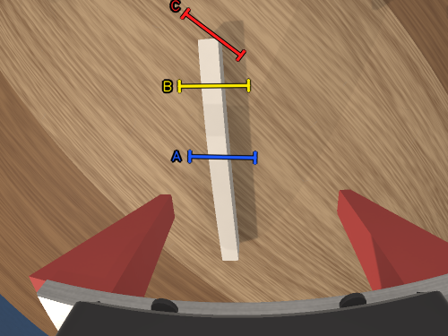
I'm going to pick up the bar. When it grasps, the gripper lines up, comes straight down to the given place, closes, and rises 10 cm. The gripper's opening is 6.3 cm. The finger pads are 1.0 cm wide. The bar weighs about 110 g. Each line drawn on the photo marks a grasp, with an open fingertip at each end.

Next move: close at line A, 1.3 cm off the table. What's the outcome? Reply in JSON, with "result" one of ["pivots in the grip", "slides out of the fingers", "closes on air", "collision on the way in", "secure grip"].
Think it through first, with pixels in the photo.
Open fingertips: (189, 156) and (255, 157)
Way in: clear.
The fingers overlap it by 1.9 cm from their tips.
Width at the pads: 1.7 cm
Once gripped, the pads press on it head-on.
Weight: about 110 g
Center of mass: (220, 158), 0.1 cm horizontally from the middle of where it's gripped
The pads can hold that.
Answer: {"result": "secure grip"}
